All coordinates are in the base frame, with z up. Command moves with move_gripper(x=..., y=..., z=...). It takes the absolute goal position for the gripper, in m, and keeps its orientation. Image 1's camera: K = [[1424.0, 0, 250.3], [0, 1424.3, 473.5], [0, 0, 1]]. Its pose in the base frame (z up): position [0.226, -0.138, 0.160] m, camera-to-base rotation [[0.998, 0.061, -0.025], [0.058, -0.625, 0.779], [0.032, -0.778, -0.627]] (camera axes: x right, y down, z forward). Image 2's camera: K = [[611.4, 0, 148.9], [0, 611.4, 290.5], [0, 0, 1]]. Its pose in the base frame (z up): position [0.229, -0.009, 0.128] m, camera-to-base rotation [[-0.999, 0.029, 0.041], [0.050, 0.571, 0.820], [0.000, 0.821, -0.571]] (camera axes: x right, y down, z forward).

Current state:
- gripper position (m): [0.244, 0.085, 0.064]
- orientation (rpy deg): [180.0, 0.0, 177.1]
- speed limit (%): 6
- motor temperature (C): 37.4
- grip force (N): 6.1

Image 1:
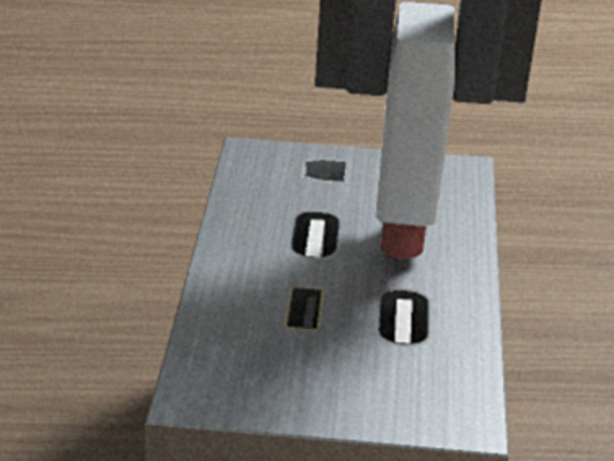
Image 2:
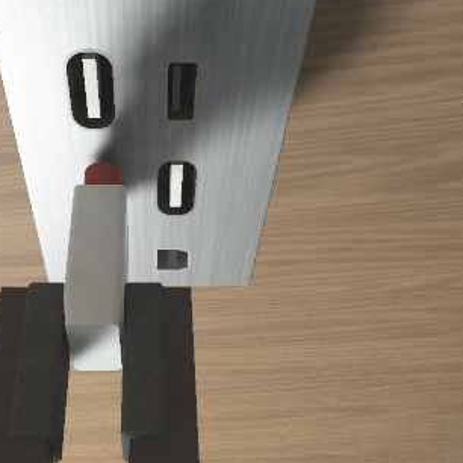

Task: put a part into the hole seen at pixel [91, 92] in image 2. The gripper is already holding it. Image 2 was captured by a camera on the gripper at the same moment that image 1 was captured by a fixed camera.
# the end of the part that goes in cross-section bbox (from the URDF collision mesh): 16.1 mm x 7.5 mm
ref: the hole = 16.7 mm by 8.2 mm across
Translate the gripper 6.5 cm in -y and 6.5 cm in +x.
move_gripper(x=0.309, y=0.020, z=0.064)
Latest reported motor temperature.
37.4 C
